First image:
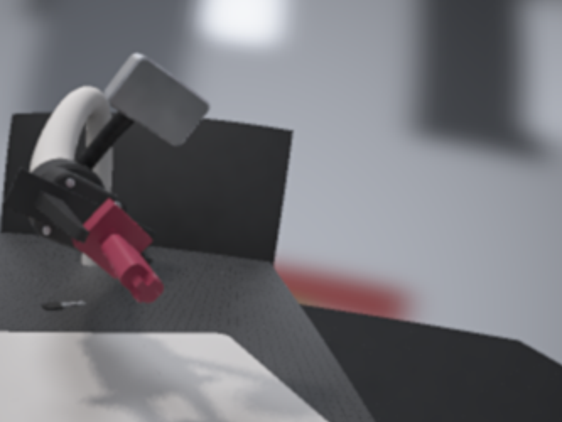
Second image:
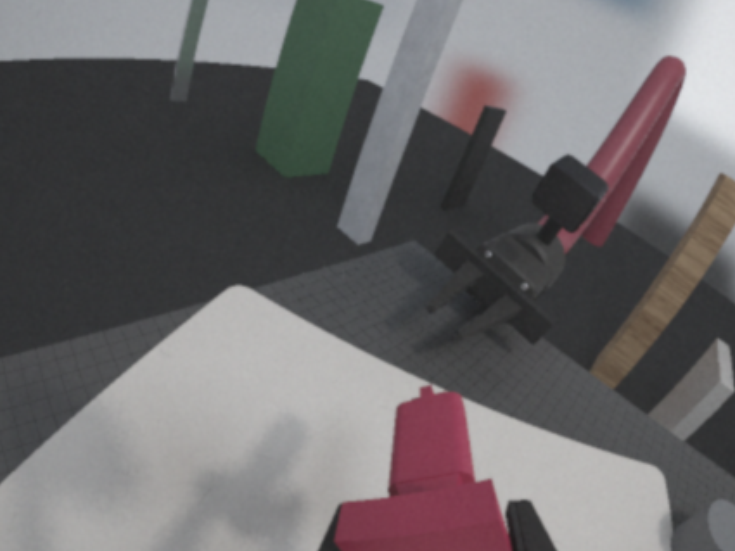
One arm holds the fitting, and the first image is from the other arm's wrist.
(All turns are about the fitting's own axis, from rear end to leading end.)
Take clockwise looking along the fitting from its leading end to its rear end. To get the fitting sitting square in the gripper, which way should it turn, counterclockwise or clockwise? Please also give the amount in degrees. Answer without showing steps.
counterclockwise, 15.7°

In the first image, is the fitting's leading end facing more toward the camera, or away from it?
toward

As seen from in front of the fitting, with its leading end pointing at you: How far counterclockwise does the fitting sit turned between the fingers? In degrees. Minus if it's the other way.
-15.7

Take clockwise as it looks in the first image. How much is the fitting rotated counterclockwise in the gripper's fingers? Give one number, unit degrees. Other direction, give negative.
-15.7

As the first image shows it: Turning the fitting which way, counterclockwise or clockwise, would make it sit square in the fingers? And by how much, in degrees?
counterclockwise, 15.7°
